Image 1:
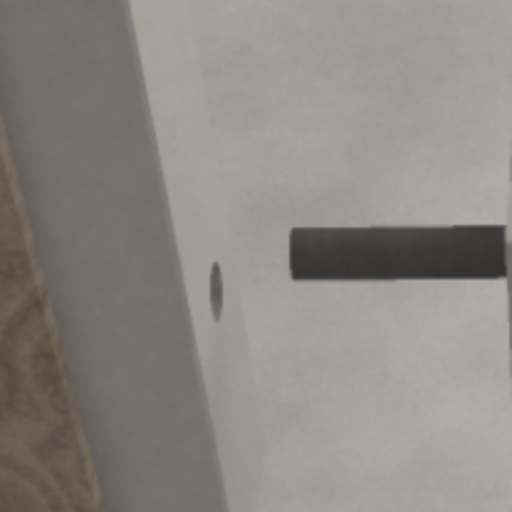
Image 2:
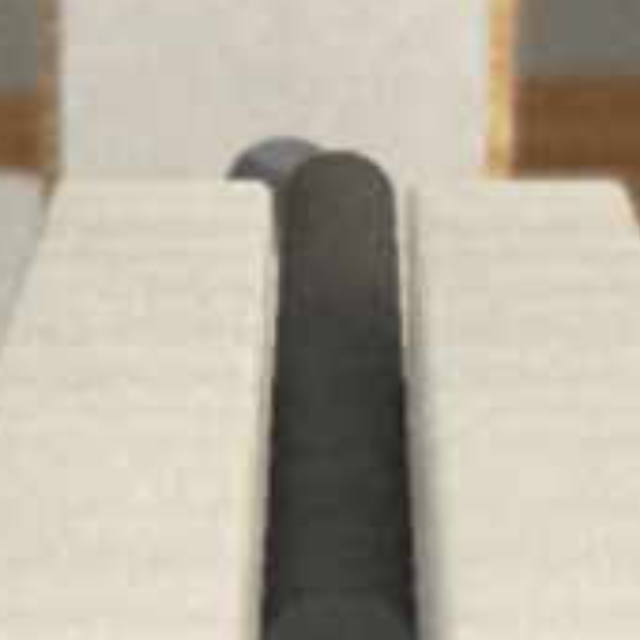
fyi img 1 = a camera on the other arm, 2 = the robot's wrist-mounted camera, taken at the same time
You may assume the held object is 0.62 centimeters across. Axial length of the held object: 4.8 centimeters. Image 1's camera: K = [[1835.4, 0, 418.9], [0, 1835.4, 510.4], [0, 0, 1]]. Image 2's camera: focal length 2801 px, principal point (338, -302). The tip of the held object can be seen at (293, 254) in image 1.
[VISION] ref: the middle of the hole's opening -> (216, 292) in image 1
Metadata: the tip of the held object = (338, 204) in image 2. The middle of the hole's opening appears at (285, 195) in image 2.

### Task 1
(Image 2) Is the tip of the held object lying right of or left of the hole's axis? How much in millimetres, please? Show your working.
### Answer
Tip at (338, 204), hole at (285, 195)
Gap along the axis ≈ 9.2 mm
Pushed straight in, it lands at (338, 146)
Its miss has a component of 52.1 px right
Scale that way ≈ 17.31 px/mm
Offset = 52.1 / 17.31 = 3.0 mm
=> 3.0 mm right
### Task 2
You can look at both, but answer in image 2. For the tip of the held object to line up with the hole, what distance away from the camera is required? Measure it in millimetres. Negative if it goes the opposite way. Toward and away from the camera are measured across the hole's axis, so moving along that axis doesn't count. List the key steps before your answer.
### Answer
Image 2: tip at (338, 204), hole at (285, 195)
Image 1: tip at (293, 254), hole at (216, 292)
Let g be the gap along the axis, d the offset away from image 2's camera, and s the offset to the right in image 2
s ≈ 3.0 mm
In image 2 it looks 0.3 mm out along the axis: 0.35 g + 0.94 d - 0.02 s = 0.3
In image 1 it looks 9.1 mm out along the axis: 0.98 g + 0.12 d + 0.16 s = 9.1
Solving: g = 9.2 mm, d = -3.0 mm
=> +3.0
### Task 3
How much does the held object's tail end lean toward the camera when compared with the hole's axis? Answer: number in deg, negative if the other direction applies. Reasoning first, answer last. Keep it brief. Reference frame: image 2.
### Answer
Tip at (338, 204)
30 mm back along its center line: (338, 451)
If it were straight, that would be at (338, 451)
The difference has a component of 0.0 px away from the camera
At about 21.25 px/mm, that's 0.0 / 21.25 = 0.0 mm
Its tail end leans asin(0.0 / 30) = 0° that way
=> 0
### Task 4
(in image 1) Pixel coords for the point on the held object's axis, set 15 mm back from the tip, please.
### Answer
(419, 253)
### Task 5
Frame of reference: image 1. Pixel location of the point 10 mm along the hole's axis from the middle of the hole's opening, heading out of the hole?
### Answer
(300, 291)
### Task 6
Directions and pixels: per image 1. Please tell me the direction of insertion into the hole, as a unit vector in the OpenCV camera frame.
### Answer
[-1.00, 0.00, 0.10]
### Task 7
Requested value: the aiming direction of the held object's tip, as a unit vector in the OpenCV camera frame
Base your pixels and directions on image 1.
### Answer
[-1.00, 0.00, 0.10]
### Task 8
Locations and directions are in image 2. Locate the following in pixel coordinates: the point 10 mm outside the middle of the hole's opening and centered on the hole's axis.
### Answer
(281, 261)
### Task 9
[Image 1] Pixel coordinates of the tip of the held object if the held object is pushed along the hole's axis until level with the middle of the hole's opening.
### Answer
(216, 255)
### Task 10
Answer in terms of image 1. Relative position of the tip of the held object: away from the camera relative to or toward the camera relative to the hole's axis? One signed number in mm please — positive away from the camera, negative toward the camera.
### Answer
+0.6
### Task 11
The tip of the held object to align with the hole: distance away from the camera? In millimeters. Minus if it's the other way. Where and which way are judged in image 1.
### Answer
-0.6
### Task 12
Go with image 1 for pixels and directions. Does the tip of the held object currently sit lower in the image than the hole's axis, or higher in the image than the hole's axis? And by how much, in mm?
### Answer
4.3 mm higher
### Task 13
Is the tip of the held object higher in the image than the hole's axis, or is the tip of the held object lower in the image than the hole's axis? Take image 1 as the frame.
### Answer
Higher
